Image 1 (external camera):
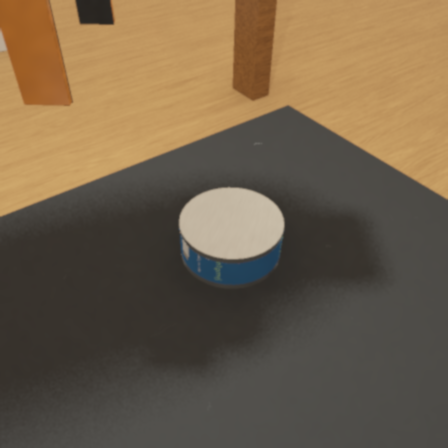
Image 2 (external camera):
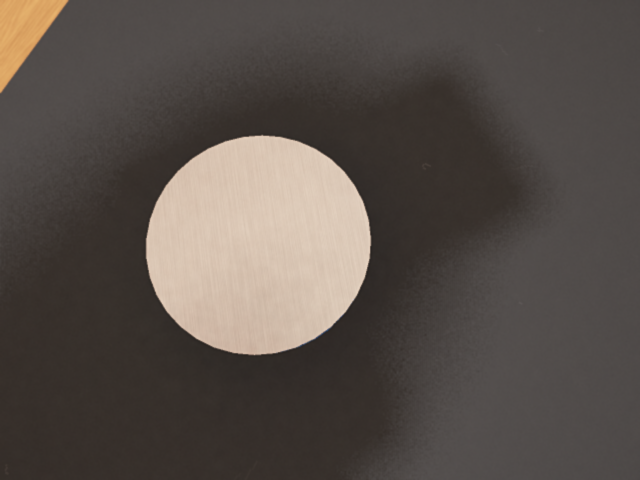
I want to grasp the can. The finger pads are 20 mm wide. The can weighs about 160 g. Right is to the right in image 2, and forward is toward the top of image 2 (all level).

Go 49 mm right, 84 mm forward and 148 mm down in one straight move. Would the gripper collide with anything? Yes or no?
No
